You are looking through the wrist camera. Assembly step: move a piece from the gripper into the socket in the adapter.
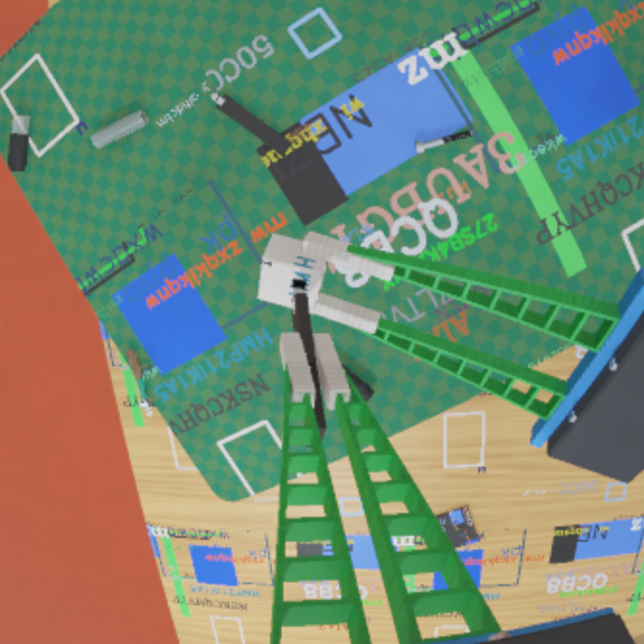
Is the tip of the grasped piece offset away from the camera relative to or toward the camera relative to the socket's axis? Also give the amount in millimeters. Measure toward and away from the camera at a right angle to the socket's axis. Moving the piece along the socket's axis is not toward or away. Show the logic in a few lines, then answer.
Tip at [297, 289], socket at [299, 284]
Gap along the axis ≈ 1.8 mm
Pushed straight in, it lands at [298, 286]
Its miss has a component of 2.2 px away from the camera
Scale that way ≈ 1.87 px/mm
Offset = 2.2 / 1.87 = 1.2 mm
Answer: Away, 1.2 mm
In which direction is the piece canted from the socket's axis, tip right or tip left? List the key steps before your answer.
Tip at [297, 289]
30 mm back along its center line: [305, 349]
If it were straight, that would be at [277, 346]
The difference has a component of 27.6 px right
At about 2.86 px/mm, that's 27.6 / 2.86 = 9.7 mm
Its rear end leans asin(9.7 / 30) = 19° that way, so its tip points left
Answer: Left
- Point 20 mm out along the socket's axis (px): [286, 320]
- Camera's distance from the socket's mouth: 21.9 cm
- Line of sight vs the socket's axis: 44°
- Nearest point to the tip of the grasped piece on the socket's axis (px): [298, 287]
